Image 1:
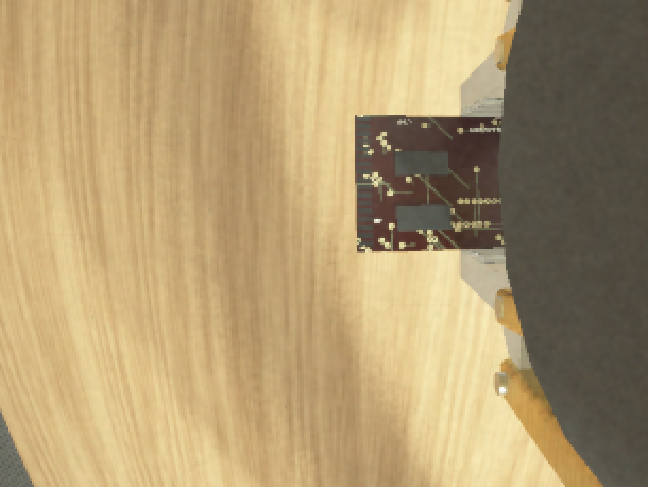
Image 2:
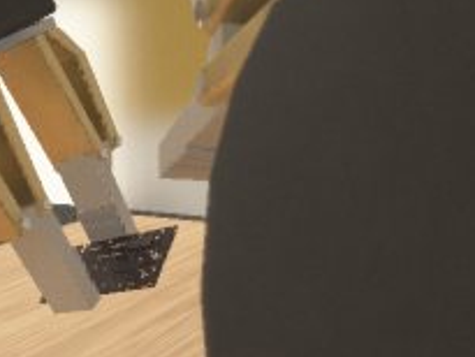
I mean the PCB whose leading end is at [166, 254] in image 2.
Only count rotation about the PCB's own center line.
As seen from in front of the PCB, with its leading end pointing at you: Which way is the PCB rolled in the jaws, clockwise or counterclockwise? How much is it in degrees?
counterclockwise, 13°
